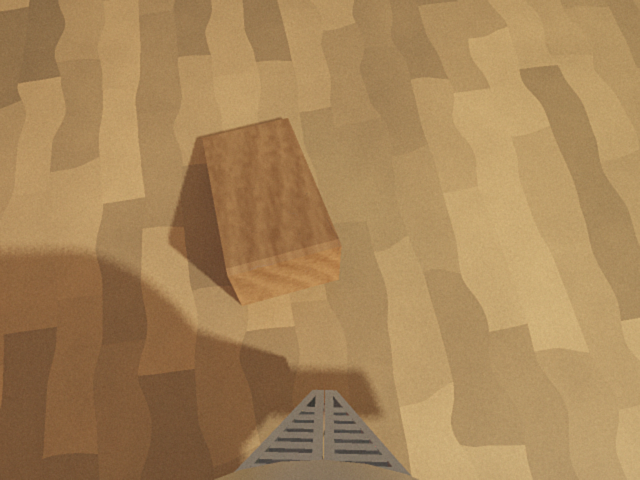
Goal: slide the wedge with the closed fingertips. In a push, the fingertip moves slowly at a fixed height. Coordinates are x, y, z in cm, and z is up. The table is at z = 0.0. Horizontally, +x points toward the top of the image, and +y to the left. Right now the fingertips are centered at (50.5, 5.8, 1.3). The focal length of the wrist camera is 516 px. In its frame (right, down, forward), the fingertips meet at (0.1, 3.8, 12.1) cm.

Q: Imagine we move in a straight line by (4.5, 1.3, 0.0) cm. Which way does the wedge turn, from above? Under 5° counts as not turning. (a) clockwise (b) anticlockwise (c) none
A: c
